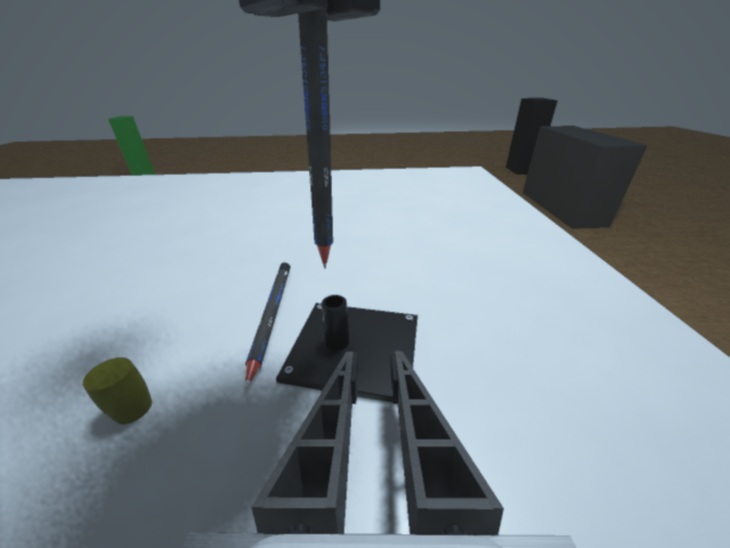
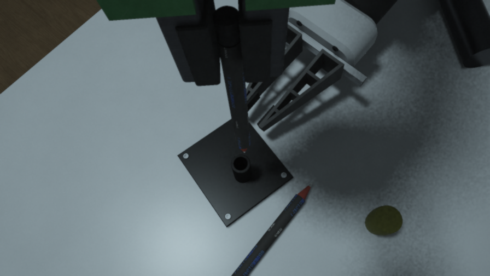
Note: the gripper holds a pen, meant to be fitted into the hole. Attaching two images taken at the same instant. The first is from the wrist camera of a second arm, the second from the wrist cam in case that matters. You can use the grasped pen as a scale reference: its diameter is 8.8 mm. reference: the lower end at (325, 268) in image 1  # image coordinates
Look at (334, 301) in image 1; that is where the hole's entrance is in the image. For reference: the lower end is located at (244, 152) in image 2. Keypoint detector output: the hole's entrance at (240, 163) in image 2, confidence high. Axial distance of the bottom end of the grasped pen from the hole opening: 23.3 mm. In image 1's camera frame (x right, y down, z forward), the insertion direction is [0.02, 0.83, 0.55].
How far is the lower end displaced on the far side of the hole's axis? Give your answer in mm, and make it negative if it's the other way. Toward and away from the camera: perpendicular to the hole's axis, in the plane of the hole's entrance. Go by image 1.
-3

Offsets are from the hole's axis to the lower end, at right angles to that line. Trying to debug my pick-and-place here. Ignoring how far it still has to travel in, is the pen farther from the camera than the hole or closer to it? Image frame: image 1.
Closer

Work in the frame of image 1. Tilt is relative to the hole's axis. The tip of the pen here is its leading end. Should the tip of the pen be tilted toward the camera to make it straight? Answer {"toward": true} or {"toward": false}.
{"toward": true}

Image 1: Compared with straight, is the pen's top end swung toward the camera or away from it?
The top end is swung toward the camera.

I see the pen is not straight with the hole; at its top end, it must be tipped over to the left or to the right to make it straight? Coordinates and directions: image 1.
It must be tipped to the left.

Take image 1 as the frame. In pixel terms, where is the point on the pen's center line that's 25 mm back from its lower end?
(322, 222)

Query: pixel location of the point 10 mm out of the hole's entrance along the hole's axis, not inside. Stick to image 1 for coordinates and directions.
(332, 286)

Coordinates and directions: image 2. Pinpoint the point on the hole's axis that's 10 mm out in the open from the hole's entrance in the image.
(239, 159)

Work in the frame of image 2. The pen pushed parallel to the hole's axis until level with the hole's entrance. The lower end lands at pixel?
(246, 162)

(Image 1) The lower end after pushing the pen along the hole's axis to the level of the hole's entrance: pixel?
(328, 305)
